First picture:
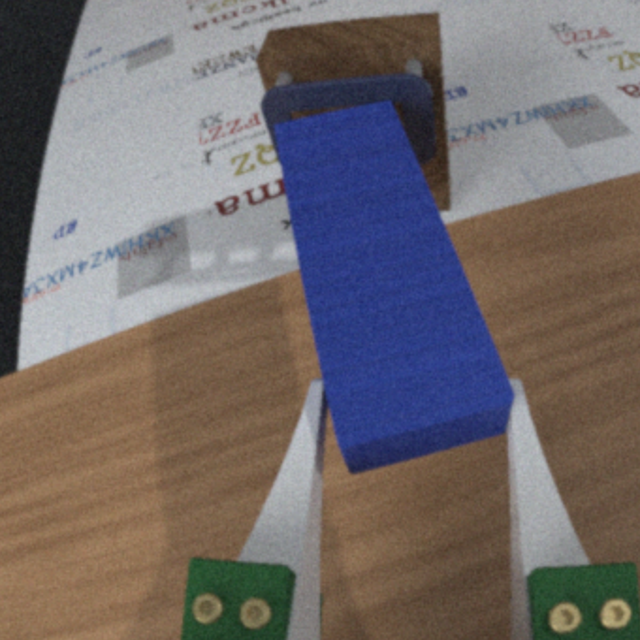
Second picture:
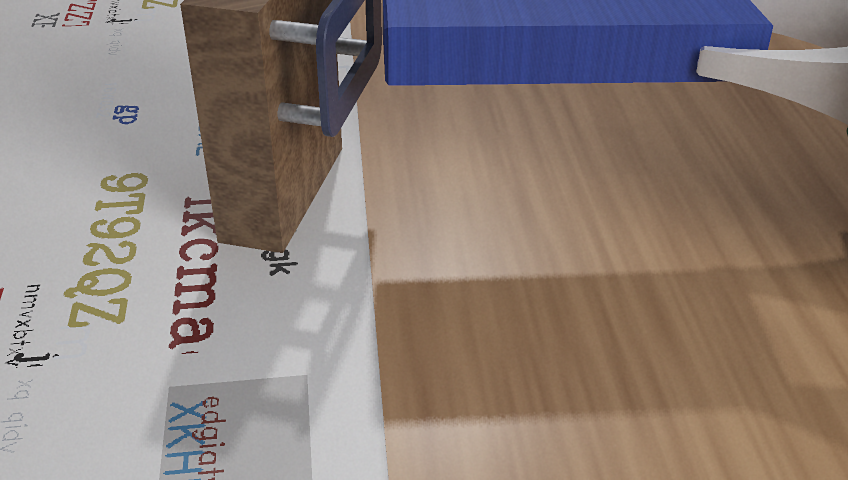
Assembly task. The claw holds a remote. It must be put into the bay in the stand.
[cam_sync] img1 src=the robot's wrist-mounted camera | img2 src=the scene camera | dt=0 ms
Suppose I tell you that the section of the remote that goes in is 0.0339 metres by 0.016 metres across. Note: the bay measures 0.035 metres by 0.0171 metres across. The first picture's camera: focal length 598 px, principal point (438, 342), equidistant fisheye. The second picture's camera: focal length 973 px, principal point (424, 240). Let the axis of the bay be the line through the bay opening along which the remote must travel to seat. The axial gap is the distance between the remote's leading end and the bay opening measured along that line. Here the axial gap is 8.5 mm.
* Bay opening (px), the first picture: (348, 128)
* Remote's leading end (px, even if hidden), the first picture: (335, 131)
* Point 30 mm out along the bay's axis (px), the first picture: (337, 194)
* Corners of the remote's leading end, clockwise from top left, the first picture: (277, 124), (387, 101), (389, 139), (286, 161)
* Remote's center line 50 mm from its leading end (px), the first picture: (371, 252)
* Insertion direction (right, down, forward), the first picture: [0.00, -0.85, 0.53]
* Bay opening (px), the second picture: (356, 43)
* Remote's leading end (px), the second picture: (383, 31)
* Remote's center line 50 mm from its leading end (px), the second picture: (567, 29)
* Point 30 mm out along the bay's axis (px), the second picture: (462, 55)
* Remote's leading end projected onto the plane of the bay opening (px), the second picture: (353, 27)
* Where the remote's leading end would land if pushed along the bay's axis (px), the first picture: (338, 114)

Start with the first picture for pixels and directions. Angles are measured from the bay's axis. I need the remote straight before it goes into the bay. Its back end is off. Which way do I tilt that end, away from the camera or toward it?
Away from the camera.

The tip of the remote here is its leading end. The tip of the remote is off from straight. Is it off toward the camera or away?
away

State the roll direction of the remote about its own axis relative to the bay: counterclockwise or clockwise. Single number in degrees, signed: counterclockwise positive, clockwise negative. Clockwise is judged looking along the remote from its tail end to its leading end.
-4

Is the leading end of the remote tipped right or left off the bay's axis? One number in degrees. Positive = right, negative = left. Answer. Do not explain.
-16

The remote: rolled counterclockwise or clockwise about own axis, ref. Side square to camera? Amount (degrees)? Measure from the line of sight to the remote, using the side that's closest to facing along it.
Clockwise, 6 deg

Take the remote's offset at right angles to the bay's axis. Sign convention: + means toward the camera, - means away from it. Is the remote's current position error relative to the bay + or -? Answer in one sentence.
The error is +.

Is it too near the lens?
Yes
